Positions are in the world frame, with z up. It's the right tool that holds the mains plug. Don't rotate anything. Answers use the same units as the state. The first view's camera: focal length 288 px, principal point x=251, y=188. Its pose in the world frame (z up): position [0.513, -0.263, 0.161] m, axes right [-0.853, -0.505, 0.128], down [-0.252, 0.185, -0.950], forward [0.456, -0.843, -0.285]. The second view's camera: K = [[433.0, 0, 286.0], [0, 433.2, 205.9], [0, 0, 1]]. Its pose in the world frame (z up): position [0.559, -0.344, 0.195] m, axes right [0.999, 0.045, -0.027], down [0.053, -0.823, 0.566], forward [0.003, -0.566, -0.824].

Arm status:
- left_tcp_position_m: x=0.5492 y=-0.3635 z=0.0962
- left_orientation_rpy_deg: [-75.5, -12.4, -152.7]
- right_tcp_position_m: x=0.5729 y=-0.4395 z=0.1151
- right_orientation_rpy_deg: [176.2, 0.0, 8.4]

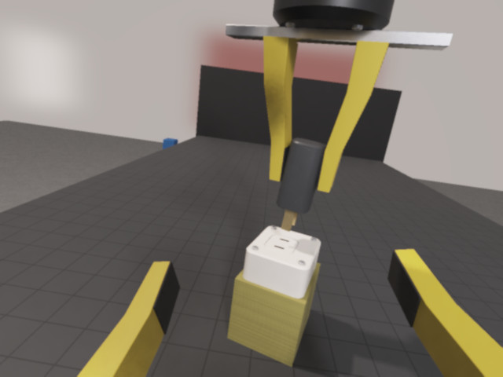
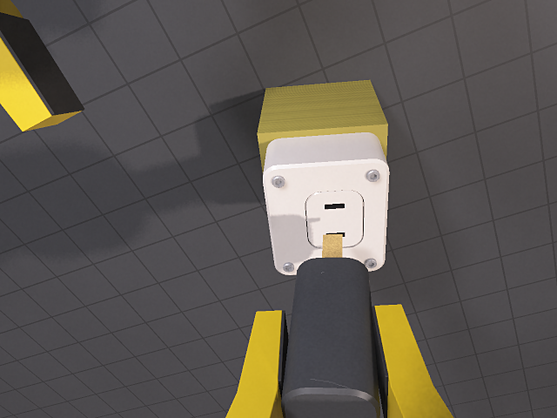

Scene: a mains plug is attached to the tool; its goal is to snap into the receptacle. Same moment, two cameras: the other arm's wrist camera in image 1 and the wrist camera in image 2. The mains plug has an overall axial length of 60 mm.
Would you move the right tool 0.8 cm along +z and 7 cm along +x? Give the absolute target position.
x=0.6429 y=-0.4395 z=0.1231
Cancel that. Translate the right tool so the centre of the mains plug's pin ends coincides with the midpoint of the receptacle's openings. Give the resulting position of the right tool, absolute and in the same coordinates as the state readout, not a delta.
x=0.5738 y=-0.4358 z=0.1033
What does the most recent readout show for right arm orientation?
[176.2, 0.0, 8.4]
